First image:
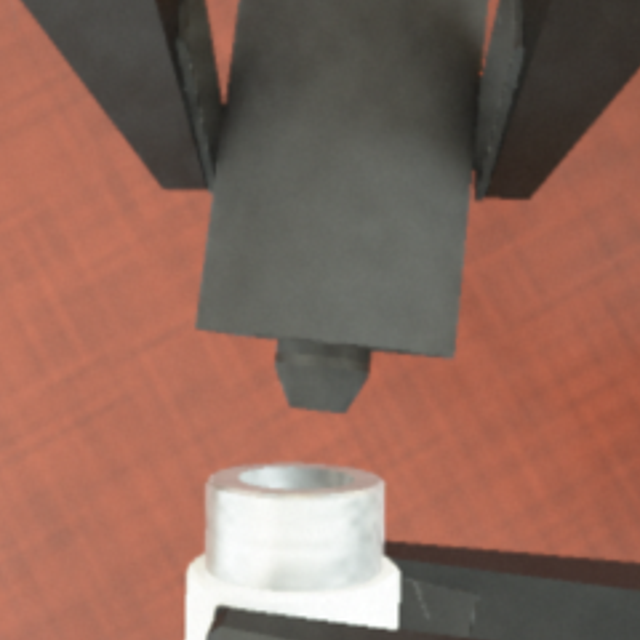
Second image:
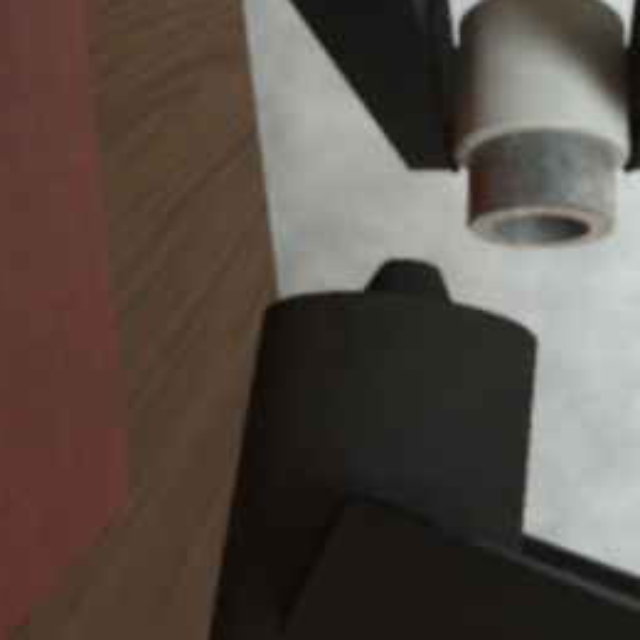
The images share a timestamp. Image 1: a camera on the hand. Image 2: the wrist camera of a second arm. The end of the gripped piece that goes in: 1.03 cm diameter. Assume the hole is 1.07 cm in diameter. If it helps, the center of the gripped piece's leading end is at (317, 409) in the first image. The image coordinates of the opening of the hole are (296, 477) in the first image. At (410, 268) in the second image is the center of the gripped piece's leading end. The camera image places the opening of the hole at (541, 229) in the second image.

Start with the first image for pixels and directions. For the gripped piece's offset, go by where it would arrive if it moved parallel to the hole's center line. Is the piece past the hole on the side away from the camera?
Yes
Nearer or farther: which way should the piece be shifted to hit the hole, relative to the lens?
Nearer
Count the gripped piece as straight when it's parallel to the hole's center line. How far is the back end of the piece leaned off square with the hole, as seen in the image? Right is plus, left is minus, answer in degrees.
5°
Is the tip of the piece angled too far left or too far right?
Too far left
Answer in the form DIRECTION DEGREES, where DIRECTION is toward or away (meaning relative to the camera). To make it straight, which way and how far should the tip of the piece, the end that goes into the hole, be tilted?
away 4
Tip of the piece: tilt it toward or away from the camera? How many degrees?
Away, 4°
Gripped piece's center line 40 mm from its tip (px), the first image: (358, 47)
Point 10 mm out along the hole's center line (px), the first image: (299, 369)
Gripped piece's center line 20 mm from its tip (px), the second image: (387, 459)
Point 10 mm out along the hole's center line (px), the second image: (541, 319)
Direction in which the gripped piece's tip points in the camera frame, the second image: [0.07, -0.94, 0.33]
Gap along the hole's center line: 4.7 mm
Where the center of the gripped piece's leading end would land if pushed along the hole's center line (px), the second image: (412, 225)
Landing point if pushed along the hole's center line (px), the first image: (316, 453)
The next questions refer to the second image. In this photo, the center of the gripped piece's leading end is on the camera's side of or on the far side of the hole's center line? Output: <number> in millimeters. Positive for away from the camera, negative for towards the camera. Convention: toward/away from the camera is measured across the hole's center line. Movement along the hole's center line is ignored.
-0.4
